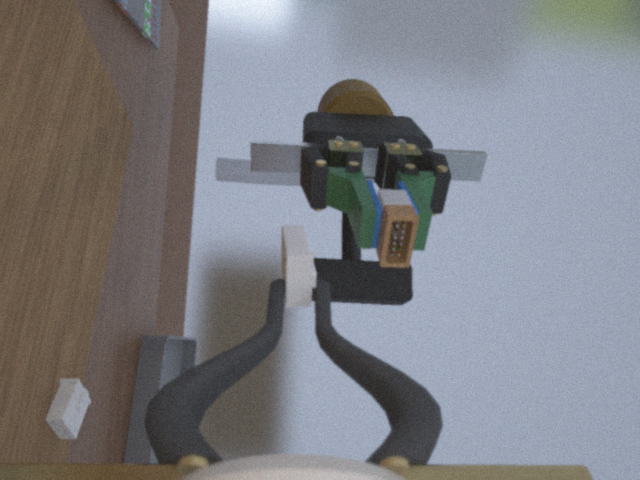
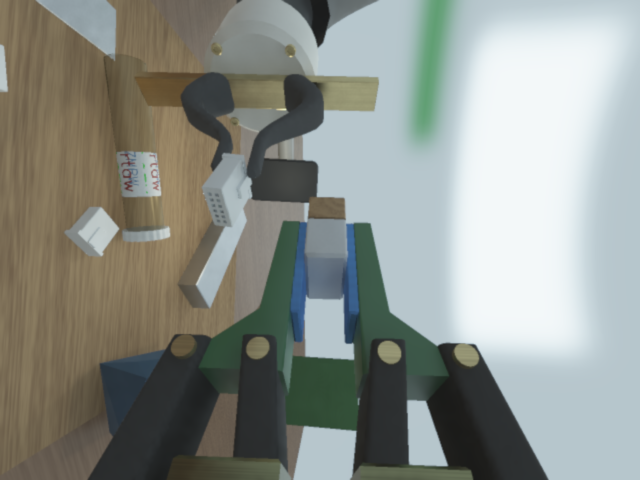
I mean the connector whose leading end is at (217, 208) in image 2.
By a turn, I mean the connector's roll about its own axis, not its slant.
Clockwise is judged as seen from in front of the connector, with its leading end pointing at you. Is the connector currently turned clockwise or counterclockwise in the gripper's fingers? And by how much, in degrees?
0°
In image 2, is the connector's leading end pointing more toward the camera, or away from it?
toward
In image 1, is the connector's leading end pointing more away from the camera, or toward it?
away
